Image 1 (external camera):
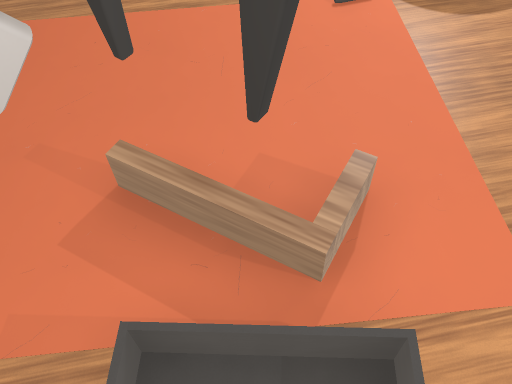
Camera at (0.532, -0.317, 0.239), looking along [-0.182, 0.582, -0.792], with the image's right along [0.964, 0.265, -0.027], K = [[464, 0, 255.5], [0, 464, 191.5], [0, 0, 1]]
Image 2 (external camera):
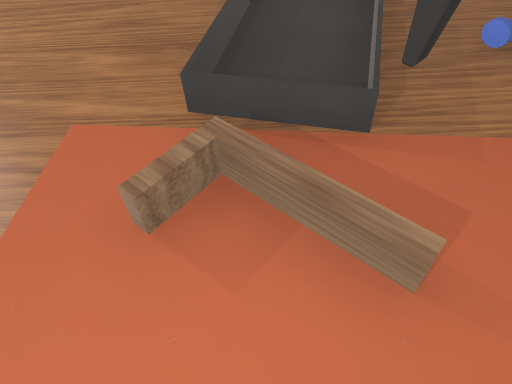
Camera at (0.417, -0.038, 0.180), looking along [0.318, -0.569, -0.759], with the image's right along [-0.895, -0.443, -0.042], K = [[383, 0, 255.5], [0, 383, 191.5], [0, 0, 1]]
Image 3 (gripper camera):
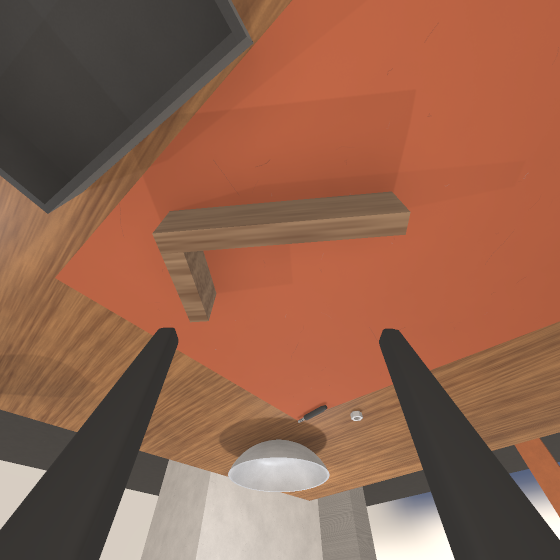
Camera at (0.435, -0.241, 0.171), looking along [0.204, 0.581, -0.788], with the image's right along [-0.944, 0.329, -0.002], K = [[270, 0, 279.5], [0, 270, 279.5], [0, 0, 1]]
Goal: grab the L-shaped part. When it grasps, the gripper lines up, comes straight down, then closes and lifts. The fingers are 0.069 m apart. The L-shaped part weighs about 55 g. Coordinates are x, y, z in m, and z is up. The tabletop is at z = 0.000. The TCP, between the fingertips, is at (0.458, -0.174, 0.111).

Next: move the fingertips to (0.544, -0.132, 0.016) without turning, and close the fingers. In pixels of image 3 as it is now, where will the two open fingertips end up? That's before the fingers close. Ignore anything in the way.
(147, 297) and (237, 298)

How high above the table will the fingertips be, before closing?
0.016 m

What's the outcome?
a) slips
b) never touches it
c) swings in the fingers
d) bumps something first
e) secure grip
e
